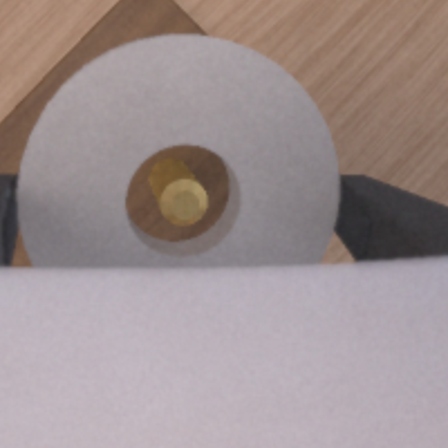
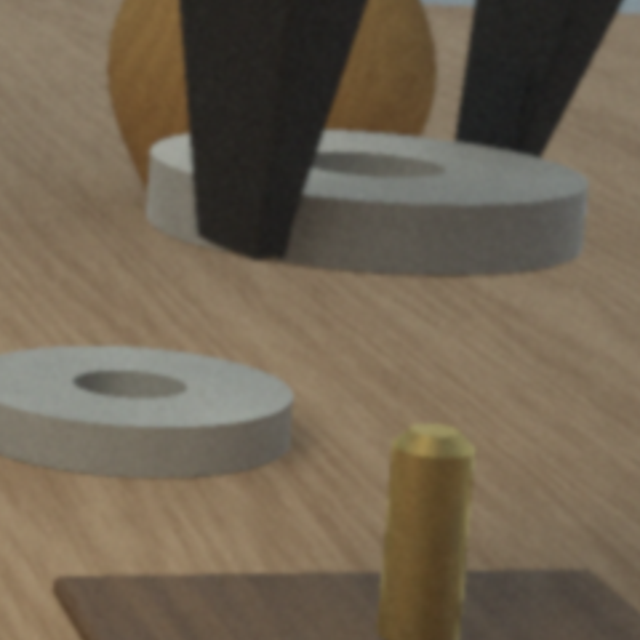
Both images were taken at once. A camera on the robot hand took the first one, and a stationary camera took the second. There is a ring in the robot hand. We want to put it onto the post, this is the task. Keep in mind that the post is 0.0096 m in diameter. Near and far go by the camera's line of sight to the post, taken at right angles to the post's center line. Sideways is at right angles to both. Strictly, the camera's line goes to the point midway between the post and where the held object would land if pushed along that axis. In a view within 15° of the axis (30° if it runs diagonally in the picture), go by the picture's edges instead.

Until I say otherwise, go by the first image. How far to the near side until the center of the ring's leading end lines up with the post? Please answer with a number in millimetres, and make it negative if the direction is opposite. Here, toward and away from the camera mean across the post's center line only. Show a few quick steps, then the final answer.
The first image: leading end at [176, 190], post at [185, 205]
The second image: leading end at [363, 231], post at [434, 430]
Let g be the gap along the axis, d the offset away from the first image's camera, and s the offset to the right in the first image
s ≈ 0.0 mm
In the first image it looks -2.8 mm out along the axis: 0.29 g + 0.96 d = -2.8
In the second image it looks 21.5 mm out along the axis: 0.97 g + 0.02 d + 0.24 s = 21.5
Solving: g = 22.4 mm, d = -9.7 mm
Answer: -9.7
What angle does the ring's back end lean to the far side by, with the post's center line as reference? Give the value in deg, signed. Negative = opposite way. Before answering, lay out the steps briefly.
Leading end at [176, 190]
10 mm back along its center line: [186, 206]
If it were straight, that would be at [186, 206]
The difference has a component of 0.0 px to the far side
At about 6.54 px/mm, that's 0.0 / 6.54 = 0.0 mm
Its back end leans asin(0.0 / 10) = 0° that way
Answer: 0
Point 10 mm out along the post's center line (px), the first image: [193, 219]
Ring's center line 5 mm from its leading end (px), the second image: [367, 188]
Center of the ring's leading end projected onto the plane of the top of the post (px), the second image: [349, 424]
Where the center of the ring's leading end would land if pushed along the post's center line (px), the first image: [161, 162]
